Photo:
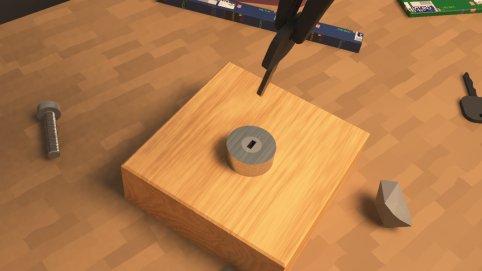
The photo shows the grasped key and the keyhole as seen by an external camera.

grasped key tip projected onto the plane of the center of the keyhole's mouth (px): [250, 143]
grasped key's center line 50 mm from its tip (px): [290, 29]

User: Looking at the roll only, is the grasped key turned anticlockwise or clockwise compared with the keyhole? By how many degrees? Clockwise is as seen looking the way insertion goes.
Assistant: Unclear from this view: somewhere between 21.0° clockwise and 8.0° anticlockwise. A closer look or another angle would help.

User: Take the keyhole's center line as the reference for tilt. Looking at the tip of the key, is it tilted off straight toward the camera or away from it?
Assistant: Away

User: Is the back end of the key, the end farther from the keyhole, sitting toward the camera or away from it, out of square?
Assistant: Toward the camera
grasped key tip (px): [259, 94]

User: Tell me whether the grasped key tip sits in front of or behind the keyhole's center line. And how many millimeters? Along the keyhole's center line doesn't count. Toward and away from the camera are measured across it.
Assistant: behind, 0.6 mm

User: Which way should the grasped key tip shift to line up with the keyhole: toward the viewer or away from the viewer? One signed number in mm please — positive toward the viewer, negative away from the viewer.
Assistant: 0.6
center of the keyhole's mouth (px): [251, 144]
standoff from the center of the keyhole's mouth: 40.9 mm
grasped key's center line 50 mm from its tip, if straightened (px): [274, 17]
